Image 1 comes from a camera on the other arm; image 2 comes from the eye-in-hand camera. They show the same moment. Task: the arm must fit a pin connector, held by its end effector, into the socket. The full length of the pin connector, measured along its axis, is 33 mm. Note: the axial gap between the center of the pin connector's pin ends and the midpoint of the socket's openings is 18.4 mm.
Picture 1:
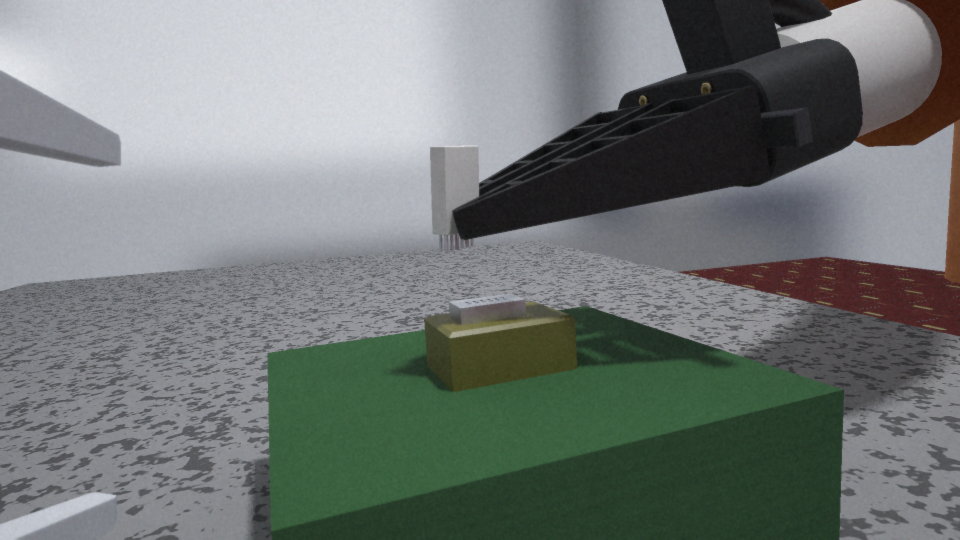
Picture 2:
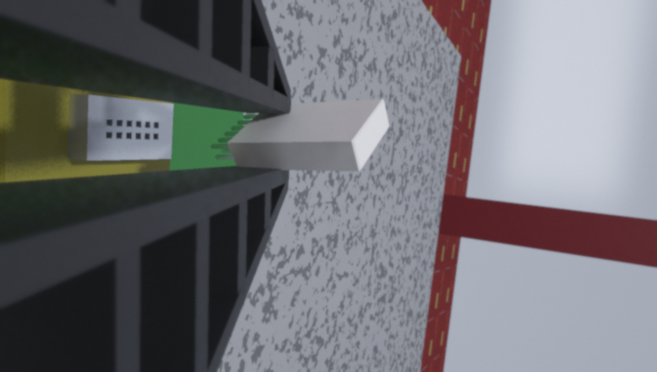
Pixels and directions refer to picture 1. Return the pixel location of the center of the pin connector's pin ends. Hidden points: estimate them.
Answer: [456, 248]
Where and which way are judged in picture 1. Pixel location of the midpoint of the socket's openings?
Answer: [486, 300]
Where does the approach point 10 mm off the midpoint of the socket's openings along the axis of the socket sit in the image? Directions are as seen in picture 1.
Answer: [484, 271]
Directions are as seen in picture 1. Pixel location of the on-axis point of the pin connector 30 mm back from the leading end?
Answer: [454, 154]
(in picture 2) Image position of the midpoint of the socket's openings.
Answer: [133, 129]
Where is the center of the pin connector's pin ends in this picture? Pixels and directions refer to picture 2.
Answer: [230, 136]
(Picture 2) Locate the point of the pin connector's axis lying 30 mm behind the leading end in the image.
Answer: [359, 133]
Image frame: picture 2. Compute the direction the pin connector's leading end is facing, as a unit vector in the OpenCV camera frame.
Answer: [-0.88, -0.03, 0.47]
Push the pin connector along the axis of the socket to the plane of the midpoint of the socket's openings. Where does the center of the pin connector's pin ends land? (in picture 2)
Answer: [165, 130]
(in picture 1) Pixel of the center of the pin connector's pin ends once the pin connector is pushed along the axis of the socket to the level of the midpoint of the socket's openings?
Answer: [460, 304]
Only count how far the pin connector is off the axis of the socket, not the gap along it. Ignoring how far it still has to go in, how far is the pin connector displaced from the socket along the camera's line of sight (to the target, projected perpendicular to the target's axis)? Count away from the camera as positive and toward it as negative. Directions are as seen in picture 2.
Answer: +9.3 mm
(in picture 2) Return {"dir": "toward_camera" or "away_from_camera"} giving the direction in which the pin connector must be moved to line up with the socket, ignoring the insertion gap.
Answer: {"dir": "toward_camera"}
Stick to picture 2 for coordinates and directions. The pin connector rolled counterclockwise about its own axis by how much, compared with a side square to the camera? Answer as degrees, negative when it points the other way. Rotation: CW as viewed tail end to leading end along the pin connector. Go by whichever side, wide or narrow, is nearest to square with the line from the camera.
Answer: +28.7
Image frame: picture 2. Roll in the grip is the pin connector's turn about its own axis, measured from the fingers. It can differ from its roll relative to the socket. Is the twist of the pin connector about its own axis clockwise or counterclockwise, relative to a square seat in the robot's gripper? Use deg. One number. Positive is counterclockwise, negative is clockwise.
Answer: +30.9
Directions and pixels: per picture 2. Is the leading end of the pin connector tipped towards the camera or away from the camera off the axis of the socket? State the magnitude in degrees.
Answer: away, 1.3°
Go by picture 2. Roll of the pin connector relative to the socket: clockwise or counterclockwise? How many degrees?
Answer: counterclockwise, 30.8°
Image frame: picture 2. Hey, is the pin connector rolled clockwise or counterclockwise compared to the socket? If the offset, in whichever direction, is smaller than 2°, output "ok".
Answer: counterclockwise
